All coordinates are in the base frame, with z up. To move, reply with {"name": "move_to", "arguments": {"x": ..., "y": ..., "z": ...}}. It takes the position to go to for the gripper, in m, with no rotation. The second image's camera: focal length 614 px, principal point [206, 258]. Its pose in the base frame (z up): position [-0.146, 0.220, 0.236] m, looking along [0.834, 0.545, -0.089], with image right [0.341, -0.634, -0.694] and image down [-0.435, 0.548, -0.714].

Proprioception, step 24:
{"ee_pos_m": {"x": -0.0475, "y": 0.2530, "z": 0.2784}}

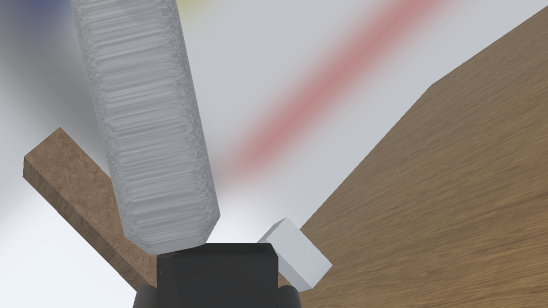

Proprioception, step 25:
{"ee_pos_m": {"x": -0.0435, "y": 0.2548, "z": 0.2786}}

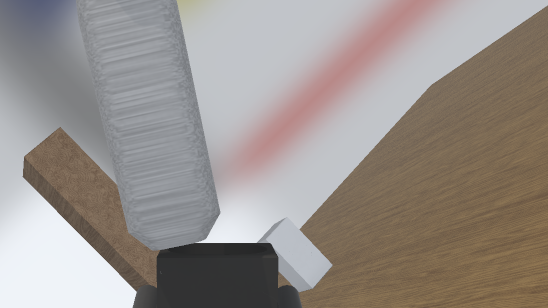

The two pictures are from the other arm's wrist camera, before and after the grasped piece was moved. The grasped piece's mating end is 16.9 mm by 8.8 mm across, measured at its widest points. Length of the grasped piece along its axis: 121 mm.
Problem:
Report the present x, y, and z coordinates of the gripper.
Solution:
{"x": -0.0435, "y": 0.2548, "z": 0.2786}

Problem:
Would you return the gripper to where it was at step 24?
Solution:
{"name": "move_to", "arguments": {"x": -0.0475, "y": 0.2530, "z": 0.2784}}

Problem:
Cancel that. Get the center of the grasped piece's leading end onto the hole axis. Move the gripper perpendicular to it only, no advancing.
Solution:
{"name": "move_to", "arguments": {"x": -0.0316, "y": 0.2548, "z": 0.2742}}
